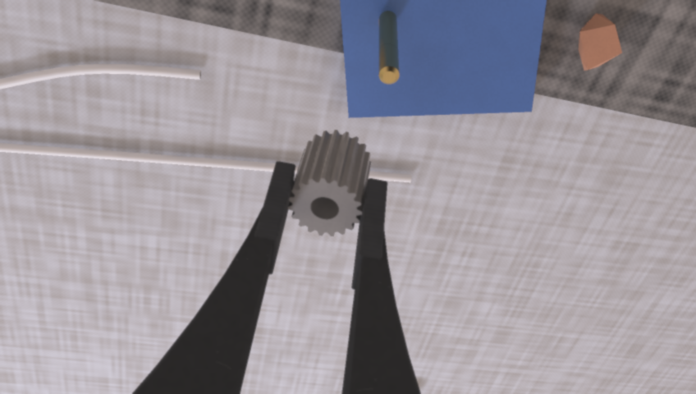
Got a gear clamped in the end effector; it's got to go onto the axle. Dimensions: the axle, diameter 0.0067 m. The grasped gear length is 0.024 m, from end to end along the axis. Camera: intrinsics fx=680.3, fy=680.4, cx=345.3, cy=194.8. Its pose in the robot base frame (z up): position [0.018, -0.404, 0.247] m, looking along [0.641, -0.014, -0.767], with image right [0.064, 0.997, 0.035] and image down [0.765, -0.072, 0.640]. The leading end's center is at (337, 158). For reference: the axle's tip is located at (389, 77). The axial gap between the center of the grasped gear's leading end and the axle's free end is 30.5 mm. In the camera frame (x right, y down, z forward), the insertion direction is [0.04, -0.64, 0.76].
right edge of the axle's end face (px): (395, 77)
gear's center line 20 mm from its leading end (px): (326, 199)
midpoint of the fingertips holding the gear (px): (329, 188)
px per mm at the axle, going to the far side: 2.7
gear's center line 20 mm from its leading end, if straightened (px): (333, 201)
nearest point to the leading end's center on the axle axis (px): (390, 130)
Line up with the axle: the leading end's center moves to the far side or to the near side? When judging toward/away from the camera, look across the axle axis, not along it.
near side
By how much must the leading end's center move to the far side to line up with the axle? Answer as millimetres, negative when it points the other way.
-10.9
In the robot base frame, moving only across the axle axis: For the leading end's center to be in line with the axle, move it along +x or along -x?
-x
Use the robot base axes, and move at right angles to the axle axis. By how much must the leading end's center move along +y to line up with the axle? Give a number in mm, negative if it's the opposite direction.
+16.2
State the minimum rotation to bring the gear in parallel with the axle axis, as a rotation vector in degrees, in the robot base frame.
[-6, 2, 0]
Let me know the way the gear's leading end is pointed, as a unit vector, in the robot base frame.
[0.03, 0.17, -0.99]
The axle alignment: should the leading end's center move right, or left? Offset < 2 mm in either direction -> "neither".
right
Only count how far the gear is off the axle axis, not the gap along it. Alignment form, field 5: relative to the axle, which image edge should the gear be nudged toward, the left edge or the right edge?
Right edge
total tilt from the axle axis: 6°
